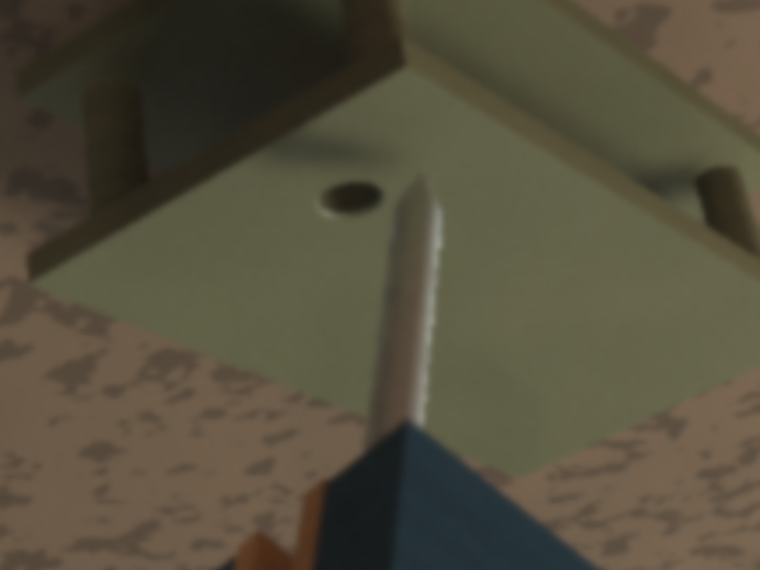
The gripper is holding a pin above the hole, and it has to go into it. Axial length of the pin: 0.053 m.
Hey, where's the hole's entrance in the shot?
(349, 200)

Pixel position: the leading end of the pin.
(421, 175)

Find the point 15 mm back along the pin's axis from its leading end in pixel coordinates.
(409, 287)

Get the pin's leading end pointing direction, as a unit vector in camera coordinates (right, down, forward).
[0.00, -0.45, 0.89]

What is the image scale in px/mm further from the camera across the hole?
6.4

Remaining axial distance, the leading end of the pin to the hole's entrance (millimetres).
1.2 mm

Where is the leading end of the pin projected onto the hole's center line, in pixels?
(351, 213)

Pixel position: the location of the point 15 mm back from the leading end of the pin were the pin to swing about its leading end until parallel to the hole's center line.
(453, 345)

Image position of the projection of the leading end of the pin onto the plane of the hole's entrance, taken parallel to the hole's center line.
(419, 162)

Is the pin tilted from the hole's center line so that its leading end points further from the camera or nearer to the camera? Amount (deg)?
27° further

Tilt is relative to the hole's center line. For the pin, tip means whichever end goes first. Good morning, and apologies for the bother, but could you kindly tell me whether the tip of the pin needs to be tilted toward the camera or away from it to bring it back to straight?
Toward

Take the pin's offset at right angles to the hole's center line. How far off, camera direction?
3.8 mm too close to the camera.

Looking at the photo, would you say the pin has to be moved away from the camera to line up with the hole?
Yes

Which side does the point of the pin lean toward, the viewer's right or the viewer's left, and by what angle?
The viewer's right, 10°

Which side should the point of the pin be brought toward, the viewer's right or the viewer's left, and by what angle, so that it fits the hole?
The viewer's left, 10°
